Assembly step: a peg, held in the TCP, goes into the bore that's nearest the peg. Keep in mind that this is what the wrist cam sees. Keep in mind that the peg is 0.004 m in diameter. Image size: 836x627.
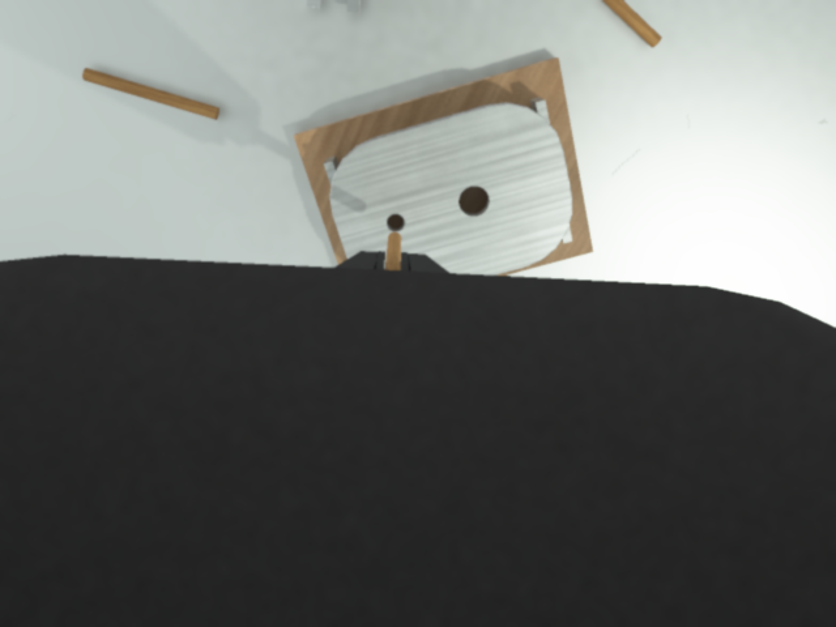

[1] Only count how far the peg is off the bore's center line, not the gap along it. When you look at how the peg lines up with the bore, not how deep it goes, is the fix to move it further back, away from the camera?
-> No
